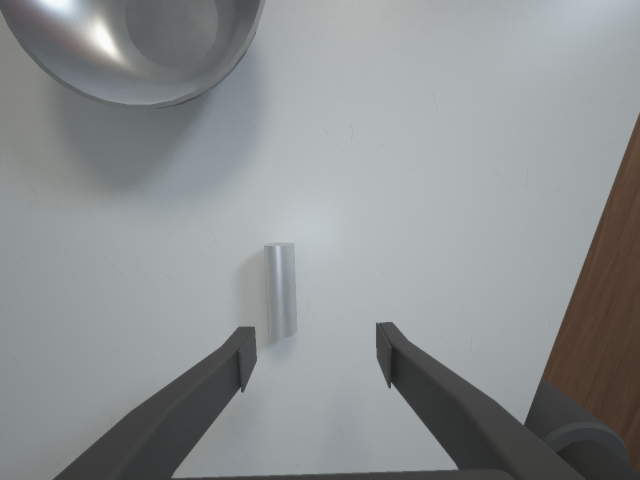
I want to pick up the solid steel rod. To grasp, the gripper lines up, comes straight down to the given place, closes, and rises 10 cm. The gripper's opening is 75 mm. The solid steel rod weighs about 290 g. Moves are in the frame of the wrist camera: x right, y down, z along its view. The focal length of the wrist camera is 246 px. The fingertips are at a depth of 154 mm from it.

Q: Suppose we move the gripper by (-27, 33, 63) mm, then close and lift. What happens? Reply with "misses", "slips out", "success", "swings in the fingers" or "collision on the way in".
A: misses

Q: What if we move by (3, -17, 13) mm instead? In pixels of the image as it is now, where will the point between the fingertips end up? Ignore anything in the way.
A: (321, 308)

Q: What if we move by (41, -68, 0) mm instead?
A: (381, 233)

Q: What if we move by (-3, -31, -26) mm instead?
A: (308, 302)

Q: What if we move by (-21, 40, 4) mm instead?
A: (283, 401)

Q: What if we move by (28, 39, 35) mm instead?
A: (353, 373)

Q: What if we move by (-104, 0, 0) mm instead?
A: (150, 341)

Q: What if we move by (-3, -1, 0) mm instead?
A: (310, 339)
